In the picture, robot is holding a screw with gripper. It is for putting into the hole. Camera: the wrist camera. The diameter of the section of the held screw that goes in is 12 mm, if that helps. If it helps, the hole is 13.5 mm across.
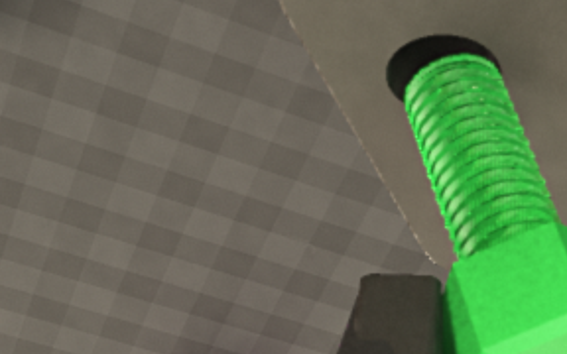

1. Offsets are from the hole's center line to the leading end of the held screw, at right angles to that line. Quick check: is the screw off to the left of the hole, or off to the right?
It's off to the right.
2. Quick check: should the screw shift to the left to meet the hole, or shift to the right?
It should shift to the left.
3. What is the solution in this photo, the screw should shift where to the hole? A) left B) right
A
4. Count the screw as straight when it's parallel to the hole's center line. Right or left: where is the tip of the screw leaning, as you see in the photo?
left
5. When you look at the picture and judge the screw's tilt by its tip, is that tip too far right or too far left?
The tip is too far left.
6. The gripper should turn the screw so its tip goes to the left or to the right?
So the tip goes to the right.
